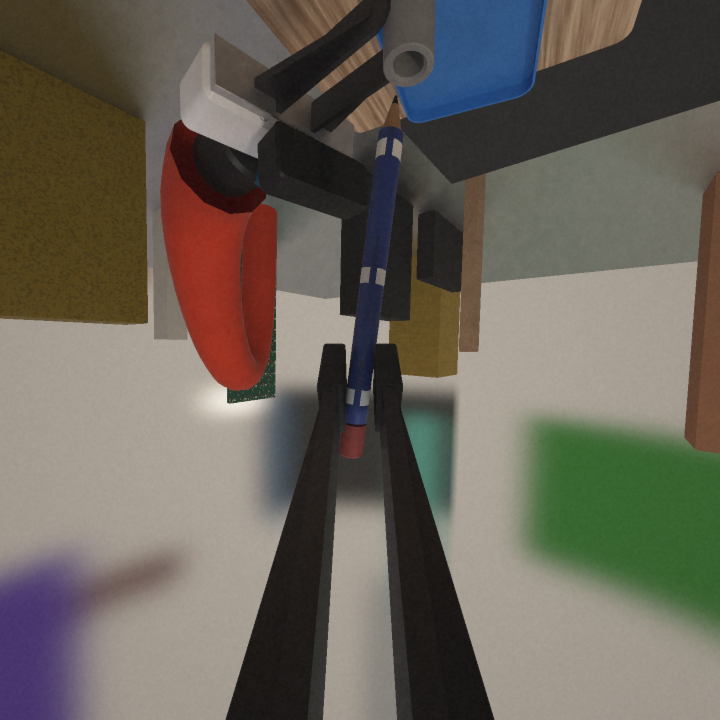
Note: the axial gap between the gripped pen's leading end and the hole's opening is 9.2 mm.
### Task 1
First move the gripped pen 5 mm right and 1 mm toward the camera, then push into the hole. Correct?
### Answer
Not yet. Tilt the gripped pen's rear end 7 degrees right, pivoting on its leading end. Then make that move, and slide it straight in.
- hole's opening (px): (408, 67)
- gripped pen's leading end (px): (396, 96)
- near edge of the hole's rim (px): (408, 53)
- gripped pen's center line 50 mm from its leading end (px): (379, 222)
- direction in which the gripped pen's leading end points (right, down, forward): [0.13, -0.99, -0.06]
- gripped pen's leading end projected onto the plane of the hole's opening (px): (396, 71)
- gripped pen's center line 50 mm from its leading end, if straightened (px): (394, 223)
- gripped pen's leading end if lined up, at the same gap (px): (408, 92)
